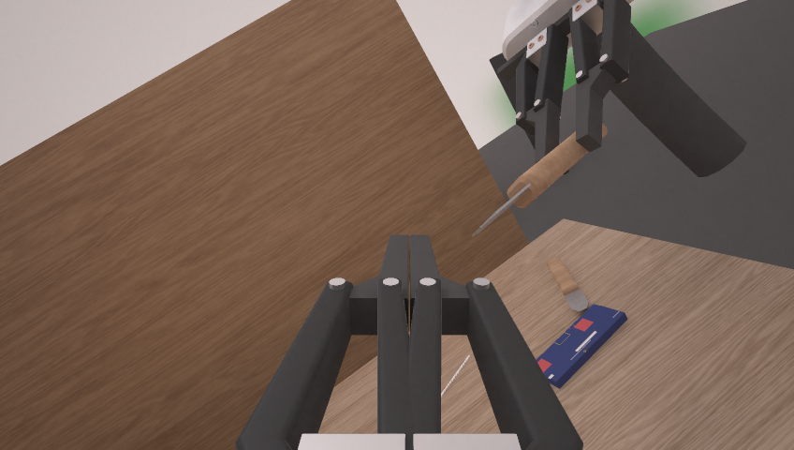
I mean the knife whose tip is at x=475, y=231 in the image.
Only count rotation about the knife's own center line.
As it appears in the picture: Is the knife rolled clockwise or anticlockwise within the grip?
anticlockwise
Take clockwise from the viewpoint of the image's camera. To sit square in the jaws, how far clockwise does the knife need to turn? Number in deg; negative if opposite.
+16
